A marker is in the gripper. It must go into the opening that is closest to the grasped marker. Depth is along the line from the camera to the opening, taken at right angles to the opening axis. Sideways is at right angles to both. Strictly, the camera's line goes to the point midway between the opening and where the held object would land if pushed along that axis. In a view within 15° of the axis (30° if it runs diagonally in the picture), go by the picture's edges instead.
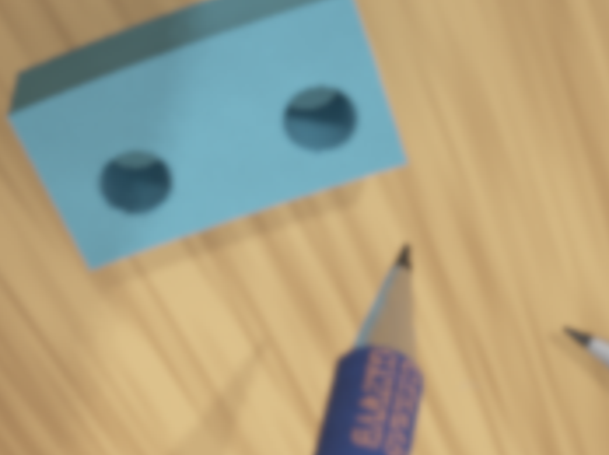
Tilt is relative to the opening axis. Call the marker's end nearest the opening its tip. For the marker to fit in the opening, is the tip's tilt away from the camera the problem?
No
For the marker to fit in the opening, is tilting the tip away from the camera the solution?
Yes
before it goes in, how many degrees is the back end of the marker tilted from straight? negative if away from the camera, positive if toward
-6.2°
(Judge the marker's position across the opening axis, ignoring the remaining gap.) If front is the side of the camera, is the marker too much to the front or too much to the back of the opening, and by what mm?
Too much to the back, 5 mm.
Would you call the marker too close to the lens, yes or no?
No
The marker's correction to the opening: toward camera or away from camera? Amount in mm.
Toward camera, 5 mm.
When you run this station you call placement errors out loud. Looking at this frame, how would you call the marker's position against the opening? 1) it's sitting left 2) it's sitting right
2
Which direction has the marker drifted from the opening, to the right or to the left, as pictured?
It has drifted to the right.
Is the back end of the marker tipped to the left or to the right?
left
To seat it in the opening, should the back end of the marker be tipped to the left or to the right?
right
